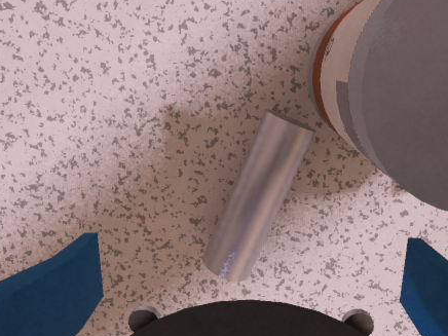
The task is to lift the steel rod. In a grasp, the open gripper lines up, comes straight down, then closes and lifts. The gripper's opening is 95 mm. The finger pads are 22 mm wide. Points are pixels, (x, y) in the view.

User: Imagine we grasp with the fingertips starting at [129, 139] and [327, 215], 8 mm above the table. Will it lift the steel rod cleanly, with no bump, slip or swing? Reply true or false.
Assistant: true
